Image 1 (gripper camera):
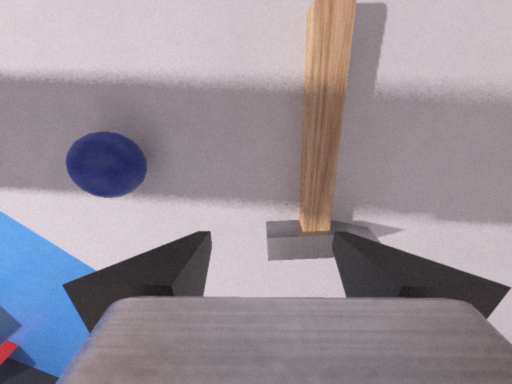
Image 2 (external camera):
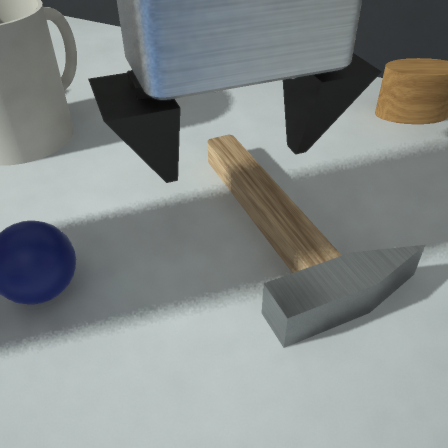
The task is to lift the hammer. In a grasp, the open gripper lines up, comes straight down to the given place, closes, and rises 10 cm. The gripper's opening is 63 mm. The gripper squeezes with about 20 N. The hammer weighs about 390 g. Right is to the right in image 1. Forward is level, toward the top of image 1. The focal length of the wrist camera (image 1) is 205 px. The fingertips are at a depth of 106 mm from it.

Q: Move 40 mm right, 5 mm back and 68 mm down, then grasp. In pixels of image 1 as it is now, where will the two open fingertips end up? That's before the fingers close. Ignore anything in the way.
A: (276, 190) and (353, 191)

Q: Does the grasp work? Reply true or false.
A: true

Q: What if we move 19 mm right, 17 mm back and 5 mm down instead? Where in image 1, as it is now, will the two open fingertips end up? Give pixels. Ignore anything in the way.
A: (248, 256) and (357, 257)
